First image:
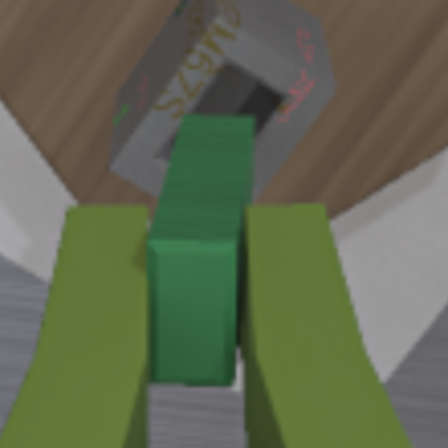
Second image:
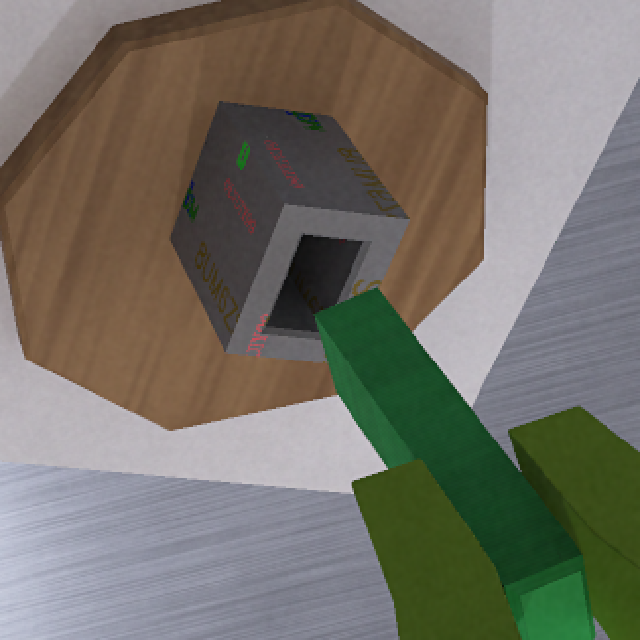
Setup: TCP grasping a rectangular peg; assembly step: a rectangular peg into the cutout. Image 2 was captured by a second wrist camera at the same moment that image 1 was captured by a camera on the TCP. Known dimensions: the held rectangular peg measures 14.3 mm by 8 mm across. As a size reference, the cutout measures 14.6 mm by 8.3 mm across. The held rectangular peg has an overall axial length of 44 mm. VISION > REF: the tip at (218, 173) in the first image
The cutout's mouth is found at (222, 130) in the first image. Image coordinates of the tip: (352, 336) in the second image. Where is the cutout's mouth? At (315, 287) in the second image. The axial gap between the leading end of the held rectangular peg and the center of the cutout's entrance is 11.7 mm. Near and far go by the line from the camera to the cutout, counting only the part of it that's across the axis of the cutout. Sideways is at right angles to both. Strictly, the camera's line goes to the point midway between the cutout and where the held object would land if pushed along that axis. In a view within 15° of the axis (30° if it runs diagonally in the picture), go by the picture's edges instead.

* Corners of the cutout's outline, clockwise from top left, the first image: (227, 63), (285, 99), (216, 194), (159, 159)
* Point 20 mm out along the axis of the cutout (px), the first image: (225, 195)
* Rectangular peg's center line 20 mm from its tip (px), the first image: (207, 232)
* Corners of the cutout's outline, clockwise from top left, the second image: (304, 237), (365, 244), (325, 335), (267, 329)
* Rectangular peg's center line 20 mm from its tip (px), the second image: (435, 450)
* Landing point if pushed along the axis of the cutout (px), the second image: (318, 281)
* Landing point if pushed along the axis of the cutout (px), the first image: (216, 136)
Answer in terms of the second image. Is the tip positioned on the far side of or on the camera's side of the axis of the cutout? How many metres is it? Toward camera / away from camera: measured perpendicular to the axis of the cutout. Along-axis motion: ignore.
0.0007 m to the camera's side
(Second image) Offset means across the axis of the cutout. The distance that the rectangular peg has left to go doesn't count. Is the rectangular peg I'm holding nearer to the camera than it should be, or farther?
It's nearer than it should be.
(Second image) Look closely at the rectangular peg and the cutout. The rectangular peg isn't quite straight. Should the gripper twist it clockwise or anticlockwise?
clockwise
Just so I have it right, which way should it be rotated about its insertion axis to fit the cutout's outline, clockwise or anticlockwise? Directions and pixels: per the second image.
Clockwise
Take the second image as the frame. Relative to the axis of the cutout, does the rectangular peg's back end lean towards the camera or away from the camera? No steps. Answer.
Away
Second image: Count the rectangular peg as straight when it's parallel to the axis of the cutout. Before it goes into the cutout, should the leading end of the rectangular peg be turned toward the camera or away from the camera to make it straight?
away
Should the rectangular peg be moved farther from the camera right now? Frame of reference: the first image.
No
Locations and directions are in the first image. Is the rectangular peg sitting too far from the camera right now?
Yes
